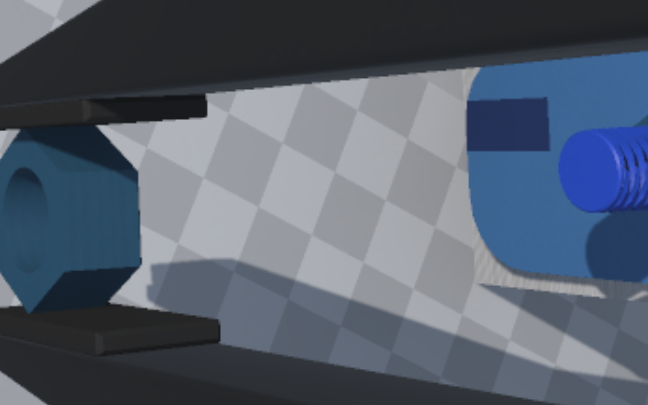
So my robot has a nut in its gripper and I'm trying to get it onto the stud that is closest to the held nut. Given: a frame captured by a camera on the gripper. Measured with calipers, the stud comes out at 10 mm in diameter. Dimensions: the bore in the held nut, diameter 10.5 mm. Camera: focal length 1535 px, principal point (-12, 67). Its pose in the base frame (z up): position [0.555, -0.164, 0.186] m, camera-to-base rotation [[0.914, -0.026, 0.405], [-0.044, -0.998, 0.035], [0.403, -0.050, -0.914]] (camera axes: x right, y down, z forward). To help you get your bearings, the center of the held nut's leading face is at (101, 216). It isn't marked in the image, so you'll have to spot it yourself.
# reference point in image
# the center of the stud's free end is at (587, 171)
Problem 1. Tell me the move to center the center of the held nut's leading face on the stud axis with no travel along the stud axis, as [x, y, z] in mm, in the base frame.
[0.0, 1.2, 2.8]
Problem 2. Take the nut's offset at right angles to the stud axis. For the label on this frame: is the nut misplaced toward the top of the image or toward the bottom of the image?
Bottom
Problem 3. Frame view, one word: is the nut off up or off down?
down
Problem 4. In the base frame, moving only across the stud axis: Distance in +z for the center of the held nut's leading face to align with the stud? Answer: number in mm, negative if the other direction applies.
2.8
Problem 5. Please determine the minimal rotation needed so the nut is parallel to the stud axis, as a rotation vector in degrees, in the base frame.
[0, -1, 1]
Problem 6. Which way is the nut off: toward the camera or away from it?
Away from the camera, 2.8 mm.
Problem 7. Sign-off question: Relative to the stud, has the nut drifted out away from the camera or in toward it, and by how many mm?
Out away from the camera, 2.8 mm
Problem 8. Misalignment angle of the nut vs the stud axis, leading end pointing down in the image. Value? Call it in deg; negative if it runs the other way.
1
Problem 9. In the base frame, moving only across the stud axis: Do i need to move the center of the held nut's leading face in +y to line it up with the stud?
yes
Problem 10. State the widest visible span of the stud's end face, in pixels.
83 px
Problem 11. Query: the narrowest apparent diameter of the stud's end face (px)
62 px
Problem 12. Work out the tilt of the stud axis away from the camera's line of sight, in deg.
45°
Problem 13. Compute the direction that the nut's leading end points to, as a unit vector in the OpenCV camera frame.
[0.91, -0.01, 0.42]
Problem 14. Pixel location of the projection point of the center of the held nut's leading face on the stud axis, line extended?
(113, 205)
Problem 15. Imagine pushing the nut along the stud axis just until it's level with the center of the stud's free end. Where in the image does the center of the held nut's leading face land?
(570, 181)
